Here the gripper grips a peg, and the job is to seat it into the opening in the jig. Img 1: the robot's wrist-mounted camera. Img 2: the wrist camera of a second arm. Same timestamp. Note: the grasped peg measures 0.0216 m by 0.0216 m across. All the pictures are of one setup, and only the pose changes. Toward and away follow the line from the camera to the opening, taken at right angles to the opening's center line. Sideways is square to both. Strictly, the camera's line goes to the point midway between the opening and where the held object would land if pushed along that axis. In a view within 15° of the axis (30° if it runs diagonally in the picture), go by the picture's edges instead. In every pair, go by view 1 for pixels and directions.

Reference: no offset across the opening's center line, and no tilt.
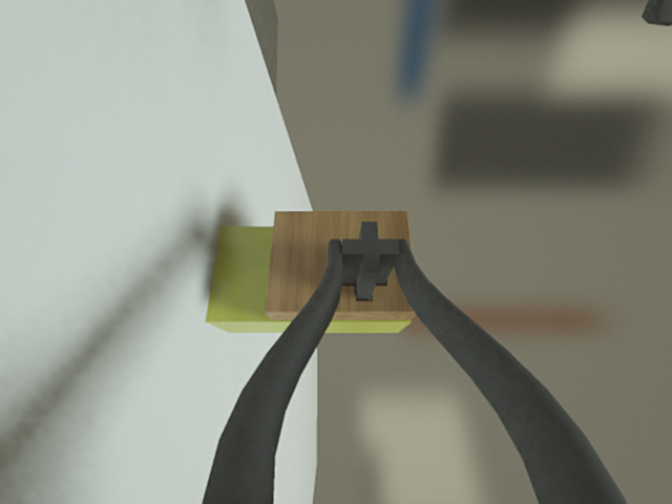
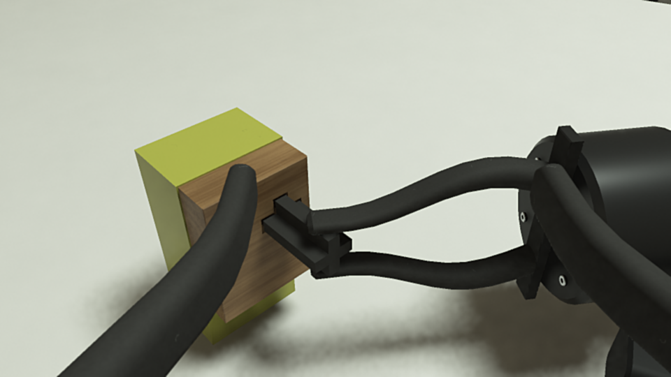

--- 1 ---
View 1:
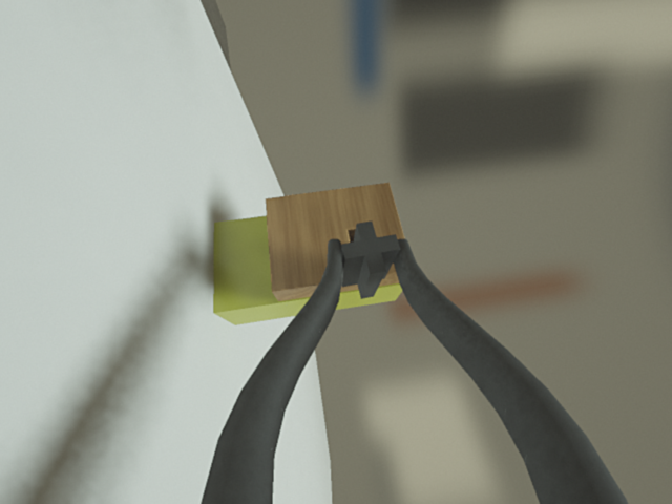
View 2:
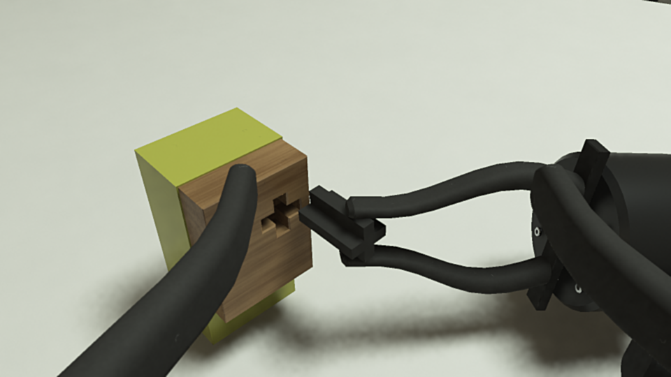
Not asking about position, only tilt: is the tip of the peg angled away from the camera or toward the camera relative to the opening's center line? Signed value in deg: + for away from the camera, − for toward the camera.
0
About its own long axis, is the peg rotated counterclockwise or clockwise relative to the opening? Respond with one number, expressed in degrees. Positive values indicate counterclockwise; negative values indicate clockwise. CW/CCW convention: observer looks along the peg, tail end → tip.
3
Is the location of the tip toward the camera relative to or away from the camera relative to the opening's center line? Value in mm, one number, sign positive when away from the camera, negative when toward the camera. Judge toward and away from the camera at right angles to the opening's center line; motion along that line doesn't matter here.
-17
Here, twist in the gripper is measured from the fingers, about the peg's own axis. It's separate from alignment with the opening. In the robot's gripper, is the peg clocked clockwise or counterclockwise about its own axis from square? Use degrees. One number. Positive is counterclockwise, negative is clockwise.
12
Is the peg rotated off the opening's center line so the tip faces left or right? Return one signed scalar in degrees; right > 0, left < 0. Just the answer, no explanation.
-1
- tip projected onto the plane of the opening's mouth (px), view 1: (361, 279)

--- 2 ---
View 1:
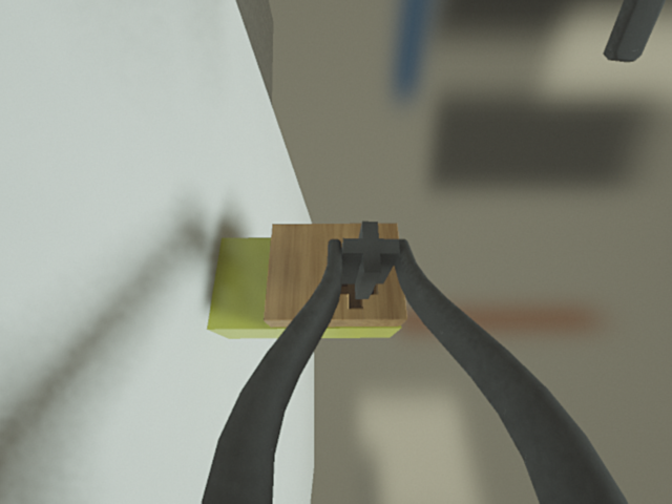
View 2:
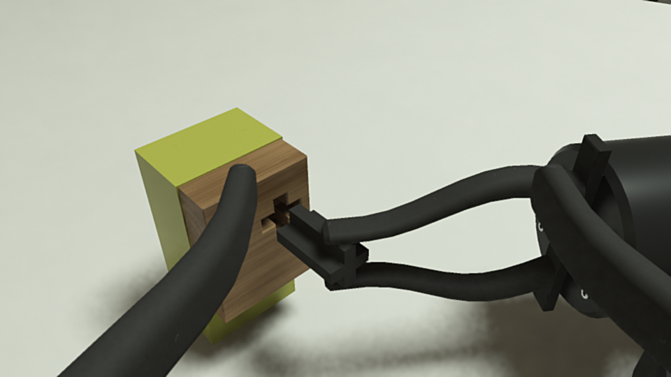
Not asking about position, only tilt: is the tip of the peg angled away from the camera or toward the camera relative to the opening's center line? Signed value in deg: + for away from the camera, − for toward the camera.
-1
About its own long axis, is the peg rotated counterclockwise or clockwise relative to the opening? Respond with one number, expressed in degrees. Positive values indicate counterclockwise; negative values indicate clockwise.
-1
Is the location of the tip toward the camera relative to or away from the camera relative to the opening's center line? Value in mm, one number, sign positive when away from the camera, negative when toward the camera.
2
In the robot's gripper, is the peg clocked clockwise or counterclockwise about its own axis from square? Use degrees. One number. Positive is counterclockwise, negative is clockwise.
0
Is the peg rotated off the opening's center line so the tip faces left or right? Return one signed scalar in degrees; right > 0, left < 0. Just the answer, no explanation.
-1
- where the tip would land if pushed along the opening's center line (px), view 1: (359, 285)

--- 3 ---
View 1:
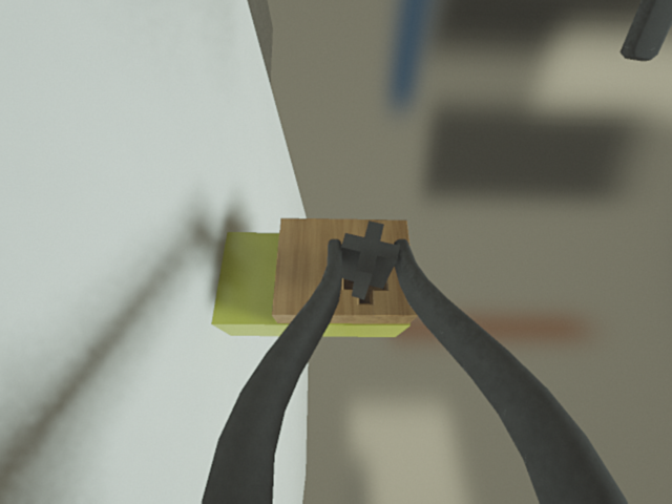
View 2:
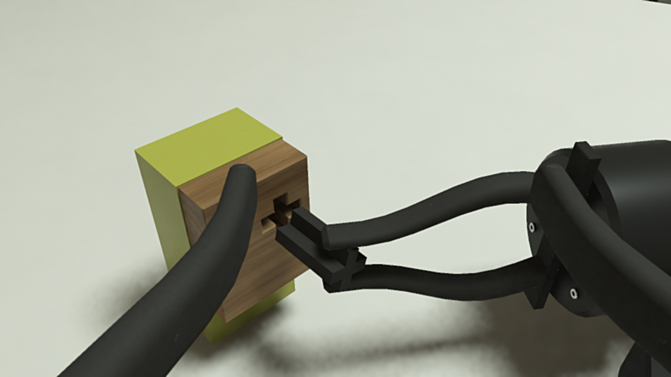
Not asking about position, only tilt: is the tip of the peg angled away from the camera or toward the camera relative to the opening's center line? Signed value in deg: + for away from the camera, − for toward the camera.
2
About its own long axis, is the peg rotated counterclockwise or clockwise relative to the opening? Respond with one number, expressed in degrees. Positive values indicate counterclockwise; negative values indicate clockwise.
-15
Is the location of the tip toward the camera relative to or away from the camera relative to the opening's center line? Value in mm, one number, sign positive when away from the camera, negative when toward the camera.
-1
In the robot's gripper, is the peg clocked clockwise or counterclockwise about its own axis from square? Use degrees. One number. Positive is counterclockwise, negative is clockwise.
-15
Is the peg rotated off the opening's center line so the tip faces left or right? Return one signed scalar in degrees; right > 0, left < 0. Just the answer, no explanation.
1
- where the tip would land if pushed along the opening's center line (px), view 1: (360, 282)

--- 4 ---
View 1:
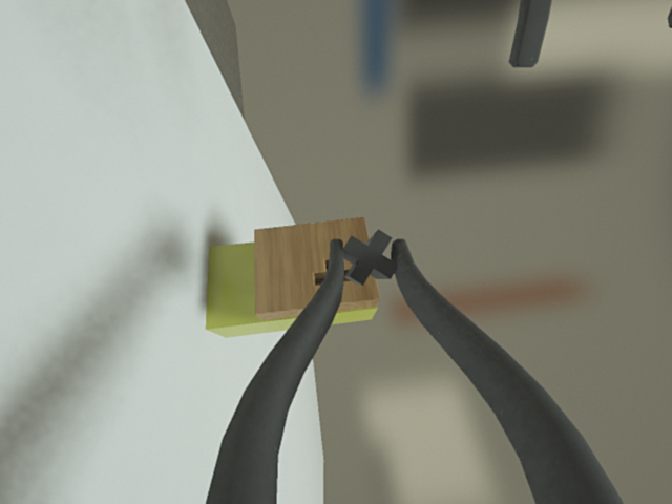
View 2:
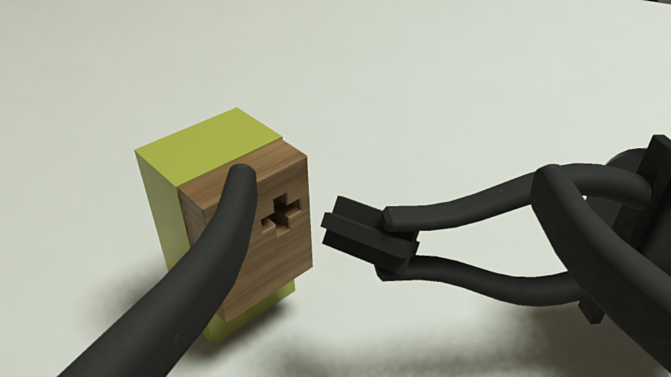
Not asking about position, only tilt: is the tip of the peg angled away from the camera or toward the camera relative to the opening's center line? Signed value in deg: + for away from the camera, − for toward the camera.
18
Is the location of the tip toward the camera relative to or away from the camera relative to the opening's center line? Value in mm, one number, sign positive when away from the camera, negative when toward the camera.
-2
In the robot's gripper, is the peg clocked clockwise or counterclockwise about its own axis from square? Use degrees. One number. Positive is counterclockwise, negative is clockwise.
-32
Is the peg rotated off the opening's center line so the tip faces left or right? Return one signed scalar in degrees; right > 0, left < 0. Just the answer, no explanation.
-3
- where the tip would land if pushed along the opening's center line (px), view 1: (357, 281)
